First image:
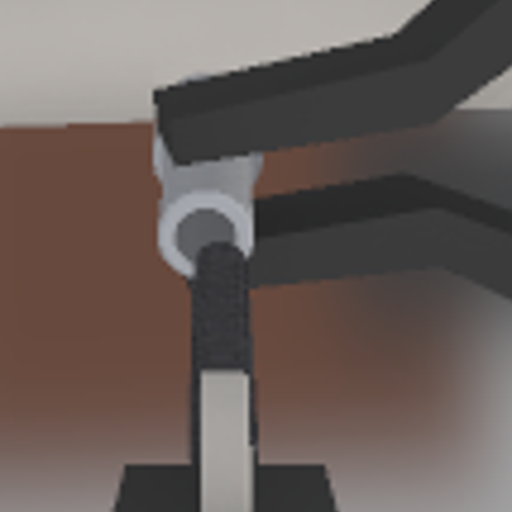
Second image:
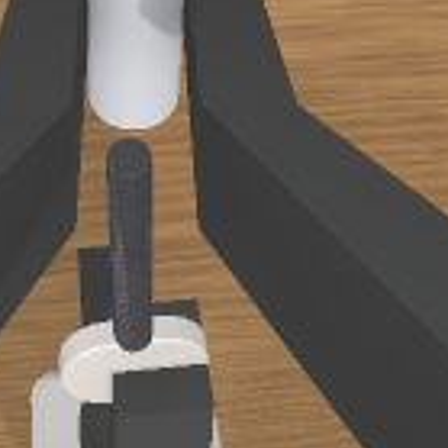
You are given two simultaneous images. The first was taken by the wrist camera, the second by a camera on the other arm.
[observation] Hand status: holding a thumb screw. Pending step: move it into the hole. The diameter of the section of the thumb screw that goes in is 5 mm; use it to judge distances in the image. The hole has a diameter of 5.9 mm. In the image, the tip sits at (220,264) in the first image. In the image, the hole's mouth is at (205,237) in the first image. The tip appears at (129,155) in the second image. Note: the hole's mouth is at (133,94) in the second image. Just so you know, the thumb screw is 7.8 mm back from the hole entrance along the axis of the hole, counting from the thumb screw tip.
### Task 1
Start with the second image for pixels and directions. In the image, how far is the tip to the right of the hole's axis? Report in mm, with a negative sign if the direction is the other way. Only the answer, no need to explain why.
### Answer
0
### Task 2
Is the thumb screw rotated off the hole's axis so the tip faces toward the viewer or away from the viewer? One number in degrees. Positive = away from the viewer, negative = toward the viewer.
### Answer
0
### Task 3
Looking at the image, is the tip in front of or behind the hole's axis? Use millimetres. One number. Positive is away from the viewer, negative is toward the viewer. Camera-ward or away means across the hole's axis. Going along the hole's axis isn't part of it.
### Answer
-1
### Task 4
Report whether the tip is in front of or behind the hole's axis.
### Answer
in front
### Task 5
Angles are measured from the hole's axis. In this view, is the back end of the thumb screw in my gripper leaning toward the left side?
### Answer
No
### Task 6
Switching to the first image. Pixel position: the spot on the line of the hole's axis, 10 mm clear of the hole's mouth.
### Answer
(204,279)
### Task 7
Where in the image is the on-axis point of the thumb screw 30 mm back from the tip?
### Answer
(223,437)
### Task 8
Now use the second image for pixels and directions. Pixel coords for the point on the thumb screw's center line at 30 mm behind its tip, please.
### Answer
(133,320)
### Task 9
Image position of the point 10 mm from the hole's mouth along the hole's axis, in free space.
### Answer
(131,157)
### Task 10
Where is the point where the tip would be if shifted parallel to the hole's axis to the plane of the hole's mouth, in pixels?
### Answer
(130,105)
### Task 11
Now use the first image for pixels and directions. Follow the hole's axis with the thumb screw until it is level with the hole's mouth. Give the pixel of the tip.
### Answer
(220,233)
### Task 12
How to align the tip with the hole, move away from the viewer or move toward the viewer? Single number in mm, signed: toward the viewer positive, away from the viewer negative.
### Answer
0
